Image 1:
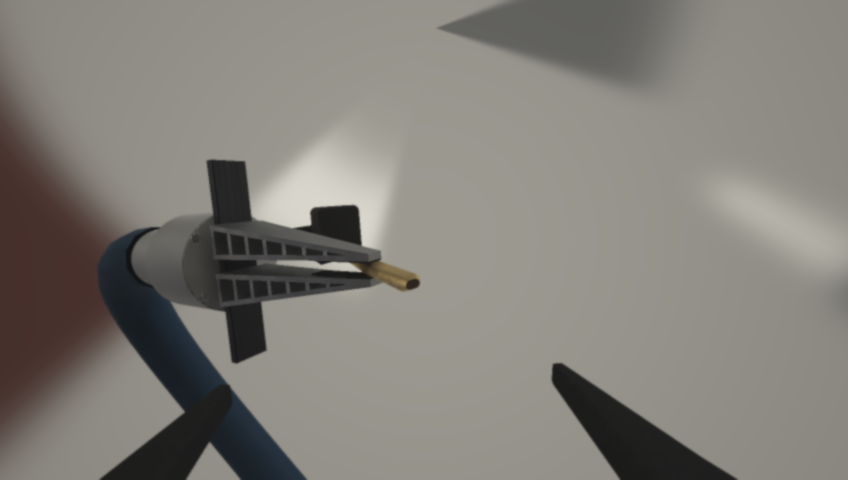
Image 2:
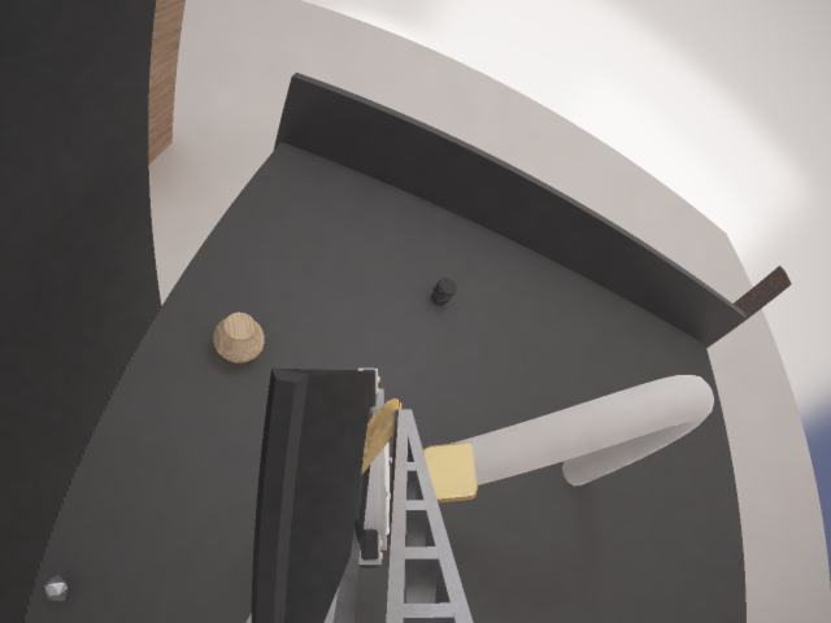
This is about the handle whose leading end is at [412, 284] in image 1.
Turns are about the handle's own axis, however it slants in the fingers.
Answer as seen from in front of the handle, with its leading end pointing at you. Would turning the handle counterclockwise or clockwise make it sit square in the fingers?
Clockwise

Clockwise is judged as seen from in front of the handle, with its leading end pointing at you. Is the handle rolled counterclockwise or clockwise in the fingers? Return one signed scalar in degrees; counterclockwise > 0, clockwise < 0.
+8

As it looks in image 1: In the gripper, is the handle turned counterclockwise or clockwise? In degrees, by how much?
8° counterclockwise
